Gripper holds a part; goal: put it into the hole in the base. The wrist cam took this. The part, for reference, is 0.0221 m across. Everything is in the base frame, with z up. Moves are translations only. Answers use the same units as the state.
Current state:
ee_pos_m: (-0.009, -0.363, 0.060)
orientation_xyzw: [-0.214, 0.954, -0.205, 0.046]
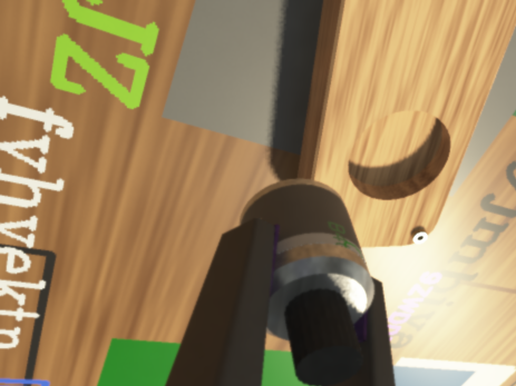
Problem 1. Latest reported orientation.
[-0.214, 0.954, -0.205, 0.046]

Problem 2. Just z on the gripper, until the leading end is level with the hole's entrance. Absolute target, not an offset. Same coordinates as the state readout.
(-0.009, -0.363, 0.028)
